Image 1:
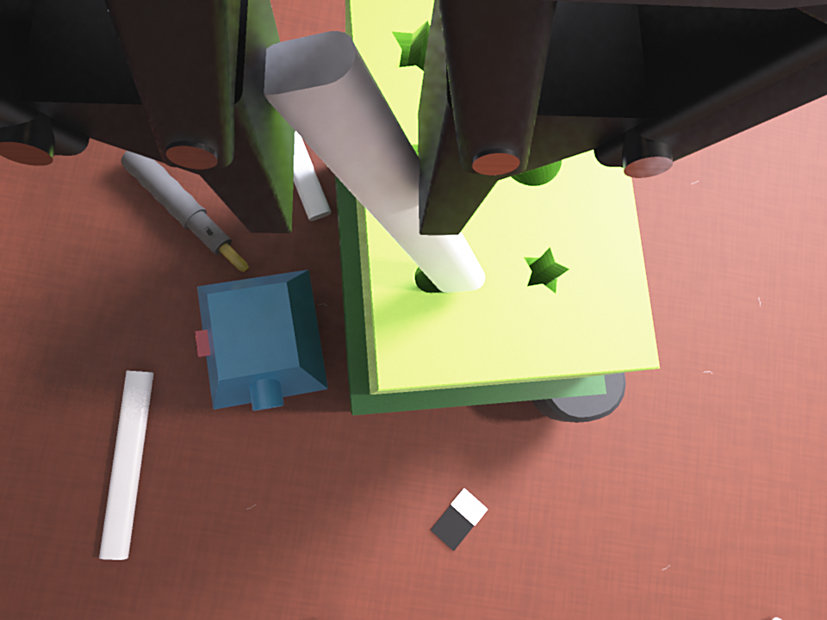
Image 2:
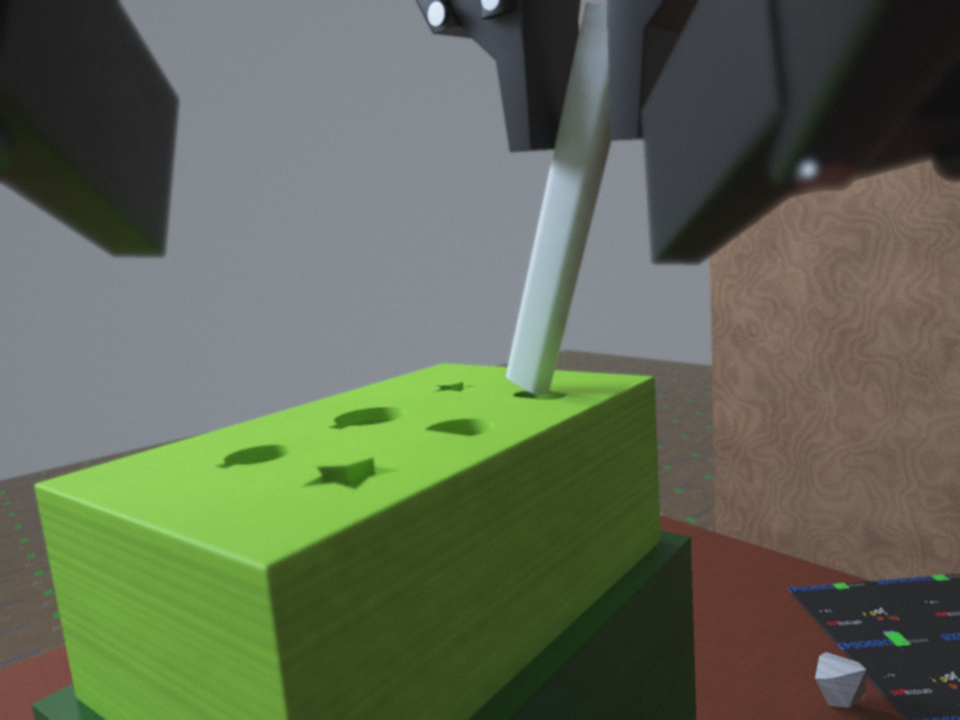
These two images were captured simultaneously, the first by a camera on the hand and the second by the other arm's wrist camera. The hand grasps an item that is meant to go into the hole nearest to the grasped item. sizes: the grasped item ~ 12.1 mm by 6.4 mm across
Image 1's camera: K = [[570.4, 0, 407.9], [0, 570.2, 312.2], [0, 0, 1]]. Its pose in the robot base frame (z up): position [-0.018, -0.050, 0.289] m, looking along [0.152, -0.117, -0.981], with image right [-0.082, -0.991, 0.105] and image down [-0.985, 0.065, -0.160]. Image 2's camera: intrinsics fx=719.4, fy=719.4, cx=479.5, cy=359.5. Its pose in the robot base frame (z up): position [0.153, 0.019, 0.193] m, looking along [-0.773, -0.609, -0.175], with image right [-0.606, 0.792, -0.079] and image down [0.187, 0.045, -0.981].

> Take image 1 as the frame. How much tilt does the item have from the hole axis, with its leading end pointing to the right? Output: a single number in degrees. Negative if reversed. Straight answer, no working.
22
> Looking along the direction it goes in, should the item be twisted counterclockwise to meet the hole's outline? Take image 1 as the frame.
Yes.
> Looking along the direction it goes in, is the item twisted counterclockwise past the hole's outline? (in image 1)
No.
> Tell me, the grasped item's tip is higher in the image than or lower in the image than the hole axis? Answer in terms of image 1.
Lower
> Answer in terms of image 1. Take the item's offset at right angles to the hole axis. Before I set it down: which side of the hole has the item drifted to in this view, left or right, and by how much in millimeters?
Right, 4.2 millimeters
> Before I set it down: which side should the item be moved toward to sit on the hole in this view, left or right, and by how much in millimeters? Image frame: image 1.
Left, 4.2 millimeters
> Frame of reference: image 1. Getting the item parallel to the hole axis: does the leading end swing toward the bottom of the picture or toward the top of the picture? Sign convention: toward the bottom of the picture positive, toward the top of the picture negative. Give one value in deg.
-4
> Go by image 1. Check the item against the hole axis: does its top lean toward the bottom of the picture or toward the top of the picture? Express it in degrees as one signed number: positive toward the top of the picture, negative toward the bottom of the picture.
4
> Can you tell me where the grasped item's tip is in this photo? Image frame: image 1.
(459, 279)
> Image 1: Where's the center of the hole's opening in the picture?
(441, 276)
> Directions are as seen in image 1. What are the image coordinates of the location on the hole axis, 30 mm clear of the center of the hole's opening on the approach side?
(466, 242)
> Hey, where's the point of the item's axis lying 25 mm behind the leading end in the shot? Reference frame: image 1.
(435, 245)
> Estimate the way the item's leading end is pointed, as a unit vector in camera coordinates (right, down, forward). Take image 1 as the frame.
[0.28, 0.22, 0.93]
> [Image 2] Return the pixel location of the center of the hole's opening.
(539, 394)
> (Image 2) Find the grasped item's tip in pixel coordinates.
(528, 382)
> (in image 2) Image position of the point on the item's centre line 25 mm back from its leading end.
(549, 289)
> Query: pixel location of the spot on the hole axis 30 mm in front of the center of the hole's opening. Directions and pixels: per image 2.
(531, 270)
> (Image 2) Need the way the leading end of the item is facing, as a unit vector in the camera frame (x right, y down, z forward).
[-0.17, 0.87, 0.46]
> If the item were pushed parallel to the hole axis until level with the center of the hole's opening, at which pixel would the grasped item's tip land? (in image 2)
(528, 392)
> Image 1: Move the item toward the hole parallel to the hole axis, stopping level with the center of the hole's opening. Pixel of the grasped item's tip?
(457, 281)
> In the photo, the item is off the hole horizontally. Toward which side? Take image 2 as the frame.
The left side
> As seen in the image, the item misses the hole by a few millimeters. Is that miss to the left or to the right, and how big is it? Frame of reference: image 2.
To the left, 2.6 mm
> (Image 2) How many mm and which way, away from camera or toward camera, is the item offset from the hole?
3.4 mm away from the camera.
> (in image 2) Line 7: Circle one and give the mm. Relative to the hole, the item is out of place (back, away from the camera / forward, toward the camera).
Back, away from the camera, 3.4 mm
